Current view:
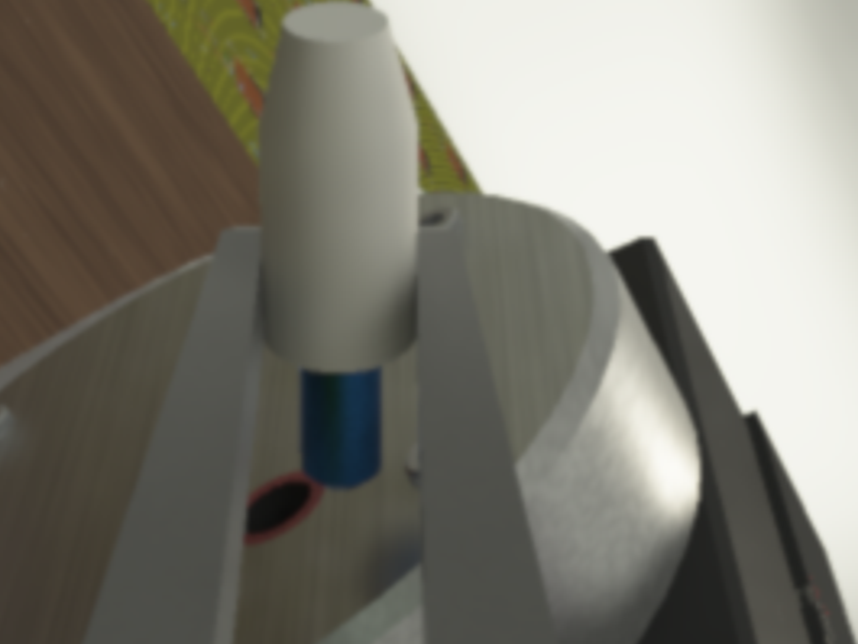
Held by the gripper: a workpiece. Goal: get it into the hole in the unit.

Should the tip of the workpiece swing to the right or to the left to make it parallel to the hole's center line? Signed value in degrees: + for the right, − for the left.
24
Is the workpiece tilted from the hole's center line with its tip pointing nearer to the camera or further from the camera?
Further
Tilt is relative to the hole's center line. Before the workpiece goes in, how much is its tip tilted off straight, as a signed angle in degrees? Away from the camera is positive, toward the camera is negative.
+11°
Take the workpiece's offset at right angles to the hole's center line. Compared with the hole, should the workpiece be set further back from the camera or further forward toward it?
Further back
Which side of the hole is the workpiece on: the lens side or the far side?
the lens side
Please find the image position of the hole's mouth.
(275, 507)
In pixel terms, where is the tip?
(341, 473)
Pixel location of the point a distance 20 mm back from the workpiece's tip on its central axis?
(338, 208)
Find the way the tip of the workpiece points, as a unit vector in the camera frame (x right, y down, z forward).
[0.00, 0.93, 0.36]
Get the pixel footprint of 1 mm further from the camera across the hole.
6.6
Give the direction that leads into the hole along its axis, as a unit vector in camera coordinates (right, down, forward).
[0.45, 0.85, 0.28]
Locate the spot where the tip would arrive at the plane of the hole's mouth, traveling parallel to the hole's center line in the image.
(364, 514)
